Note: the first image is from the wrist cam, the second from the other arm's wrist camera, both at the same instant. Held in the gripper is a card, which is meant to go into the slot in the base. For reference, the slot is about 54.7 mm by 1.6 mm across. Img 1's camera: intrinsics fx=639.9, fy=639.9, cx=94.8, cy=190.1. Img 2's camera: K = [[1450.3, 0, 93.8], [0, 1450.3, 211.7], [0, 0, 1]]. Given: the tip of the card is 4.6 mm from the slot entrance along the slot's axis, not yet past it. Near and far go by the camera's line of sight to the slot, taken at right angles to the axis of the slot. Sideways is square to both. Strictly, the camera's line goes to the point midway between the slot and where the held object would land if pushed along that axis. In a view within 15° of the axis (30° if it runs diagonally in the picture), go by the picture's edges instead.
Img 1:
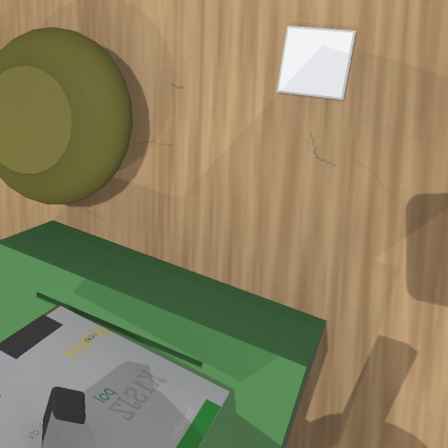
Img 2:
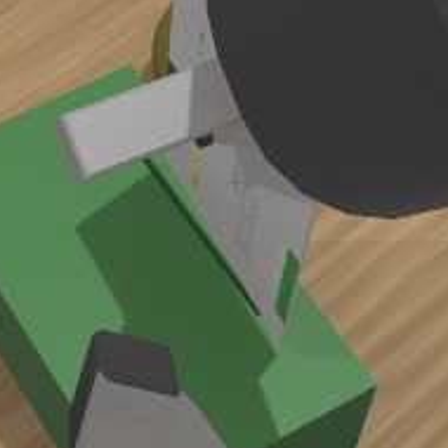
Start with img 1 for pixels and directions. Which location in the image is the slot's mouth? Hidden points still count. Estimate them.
(114, 328)
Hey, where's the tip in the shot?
(139, 346)
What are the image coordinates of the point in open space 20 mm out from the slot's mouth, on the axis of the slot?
(81, 353)
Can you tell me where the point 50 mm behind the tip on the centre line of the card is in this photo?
(49, 436)
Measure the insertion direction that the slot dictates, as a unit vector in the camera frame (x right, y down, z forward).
[0.46, -0.15, 0.87]
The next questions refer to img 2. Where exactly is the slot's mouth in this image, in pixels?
(192, 221)
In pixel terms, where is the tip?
(219, 243)
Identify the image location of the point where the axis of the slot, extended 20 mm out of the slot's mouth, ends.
(197, 168)
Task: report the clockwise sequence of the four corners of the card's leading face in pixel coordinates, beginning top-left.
(164, 155), (167, 153), (279, 338), (276, 340)
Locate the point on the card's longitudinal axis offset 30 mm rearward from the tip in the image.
(231, 163)
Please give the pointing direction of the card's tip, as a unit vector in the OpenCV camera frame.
[-0.01, 0.54, 0.84]
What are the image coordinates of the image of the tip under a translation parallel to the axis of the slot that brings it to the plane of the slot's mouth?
(218, 254)
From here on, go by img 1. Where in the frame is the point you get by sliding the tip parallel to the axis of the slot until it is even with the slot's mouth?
(145, 340)
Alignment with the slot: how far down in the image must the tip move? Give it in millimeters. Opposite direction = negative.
-9
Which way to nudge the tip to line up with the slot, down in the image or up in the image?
Up
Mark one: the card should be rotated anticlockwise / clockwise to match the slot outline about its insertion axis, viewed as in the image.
anticlockwise
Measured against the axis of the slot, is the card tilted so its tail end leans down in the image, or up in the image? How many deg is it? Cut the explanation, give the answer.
Down, 1°
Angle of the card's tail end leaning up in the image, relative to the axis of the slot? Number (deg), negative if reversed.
-1
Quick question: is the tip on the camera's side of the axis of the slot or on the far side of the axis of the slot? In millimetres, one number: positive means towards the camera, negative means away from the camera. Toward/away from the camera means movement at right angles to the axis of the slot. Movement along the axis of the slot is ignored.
6
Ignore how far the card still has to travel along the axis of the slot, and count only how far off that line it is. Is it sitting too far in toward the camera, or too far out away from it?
Too far in toward the camera
